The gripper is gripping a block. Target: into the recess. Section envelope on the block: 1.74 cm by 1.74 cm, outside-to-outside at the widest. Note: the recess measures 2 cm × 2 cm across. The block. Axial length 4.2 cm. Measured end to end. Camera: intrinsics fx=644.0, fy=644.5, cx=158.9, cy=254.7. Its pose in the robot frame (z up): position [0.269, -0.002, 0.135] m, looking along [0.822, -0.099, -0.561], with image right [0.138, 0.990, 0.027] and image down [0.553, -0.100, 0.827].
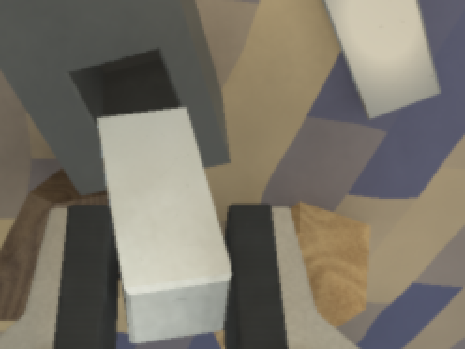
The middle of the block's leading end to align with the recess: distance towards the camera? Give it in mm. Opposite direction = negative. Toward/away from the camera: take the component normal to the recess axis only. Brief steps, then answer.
Tip at (143,142), recess at (128,97)
Gap along the axis ≈ 15.8 mm
Pushed straight in, it lands at (142,90)
Its miss has a component of 7.6 px closer to the camera
Scale that way ≈ 3.48 px/mm
Offset = 7.6 / 3.48 = 2.2 mm
Final answer: -2.2

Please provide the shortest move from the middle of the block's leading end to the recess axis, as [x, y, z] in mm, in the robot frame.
[1.7, -3.5, 0.0]

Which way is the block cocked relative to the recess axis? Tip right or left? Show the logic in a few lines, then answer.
Tip at (143,142)
30 mm back along its center line: (167,258)
If it were straight, that would be at (145,264)
The difference has a component of 22.0 px right
At about 5.58 px/mm, that's 22.0 / 5.58 = 3.9 mm
Its tail end leans asin(3.9 / 30) = 7° that way, so its tip points left
Final answer: left

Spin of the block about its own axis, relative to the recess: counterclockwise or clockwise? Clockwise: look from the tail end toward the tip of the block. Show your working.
Across its tip, its midline runs from (105,147) to (180,138)
Matched to the recess, that would run from (107,154) to (179,130)
So it's rolled about 16° clockwise
Final answer: clockwise

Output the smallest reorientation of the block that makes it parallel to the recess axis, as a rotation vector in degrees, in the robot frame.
[8, 1, 0]

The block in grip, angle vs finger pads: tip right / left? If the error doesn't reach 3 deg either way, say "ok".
left

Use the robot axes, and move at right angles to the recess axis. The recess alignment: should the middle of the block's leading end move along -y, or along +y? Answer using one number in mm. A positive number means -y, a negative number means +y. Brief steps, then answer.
Move right ≈ -3.2 mm, along [0.16, 0.99, 0.00]
Move farther from the camera ≈ 2.2 mm, along [0.99, -0.16, 0.00]
y: -3.2 × 0.99 + 2.2 × -0.16 = -3.5 mm
Final answer: 3.5

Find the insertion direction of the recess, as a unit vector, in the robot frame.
[0.00, 0.00, -1.00]

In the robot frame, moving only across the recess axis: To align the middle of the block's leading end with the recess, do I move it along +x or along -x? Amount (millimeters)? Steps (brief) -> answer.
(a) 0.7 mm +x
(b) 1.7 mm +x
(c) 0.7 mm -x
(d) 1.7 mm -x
Move right ≈ -3.2 mm, along [0.16, 0.99, 0.00]
Move farther from the camera ≈ 2.2 mm, along [0.99, -0.16, 0.00]
x: -3.2 × 0.16 + 2.2 × 0.99 = 1.7 mm
Final answer: b

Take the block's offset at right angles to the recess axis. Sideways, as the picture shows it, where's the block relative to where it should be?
Too far right

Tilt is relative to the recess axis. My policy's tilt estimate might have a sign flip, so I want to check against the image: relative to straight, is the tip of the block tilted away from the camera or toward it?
The tip is tilted away from the camera.

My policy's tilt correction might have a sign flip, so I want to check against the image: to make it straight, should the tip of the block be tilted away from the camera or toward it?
The tip should be tilted toward the camera.

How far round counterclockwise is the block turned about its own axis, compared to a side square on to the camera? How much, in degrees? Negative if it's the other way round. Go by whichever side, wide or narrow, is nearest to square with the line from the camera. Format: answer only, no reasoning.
-6
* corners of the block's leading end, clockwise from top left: (102,118), (181,108), (180,164), (108,174)
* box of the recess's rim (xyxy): [68, 50, 183, 138]
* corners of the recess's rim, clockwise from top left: (68,74), (158,50), (183,118), (102,138)
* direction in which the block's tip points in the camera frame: [-0.16, -0.79, 0.59]
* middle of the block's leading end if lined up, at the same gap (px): (128,150)
